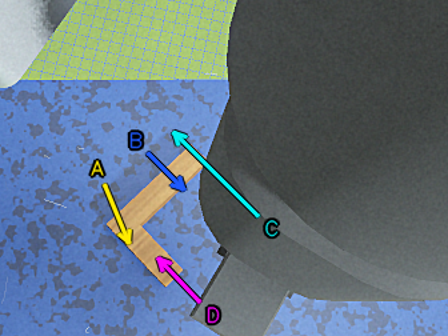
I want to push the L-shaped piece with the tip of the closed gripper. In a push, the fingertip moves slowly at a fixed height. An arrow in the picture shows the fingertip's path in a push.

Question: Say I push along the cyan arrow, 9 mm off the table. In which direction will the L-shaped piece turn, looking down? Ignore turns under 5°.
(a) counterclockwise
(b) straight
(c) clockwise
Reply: a
